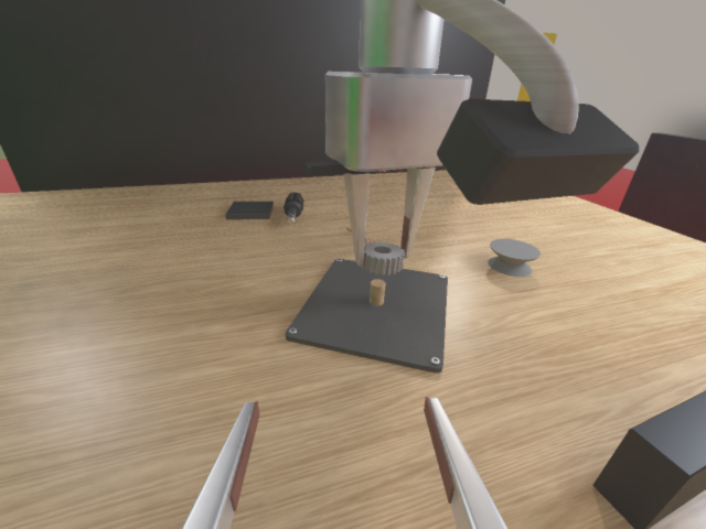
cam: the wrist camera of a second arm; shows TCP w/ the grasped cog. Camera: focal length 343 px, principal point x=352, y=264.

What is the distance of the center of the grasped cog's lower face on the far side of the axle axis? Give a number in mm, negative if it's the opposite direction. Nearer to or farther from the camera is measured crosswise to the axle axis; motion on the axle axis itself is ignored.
1

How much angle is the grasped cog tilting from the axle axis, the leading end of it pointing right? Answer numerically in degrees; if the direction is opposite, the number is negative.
-1.1

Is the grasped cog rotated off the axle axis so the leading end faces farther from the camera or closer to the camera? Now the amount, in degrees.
Closer, 2.6 degrees
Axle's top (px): x=378, y=283
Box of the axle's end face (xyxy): [370, 279, 385, 286]
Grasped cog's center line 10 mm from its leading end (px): x=382, y=253
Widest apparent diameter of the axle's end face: 14 px
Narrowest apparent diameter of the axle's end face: 8 px
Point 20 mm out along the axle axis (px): x=379, y=261
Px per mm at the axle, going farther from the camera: 0.6
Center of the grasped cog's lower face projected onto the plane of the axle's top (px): x=379, y=282
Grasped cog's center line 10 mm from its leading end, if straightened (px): x=382, y=253
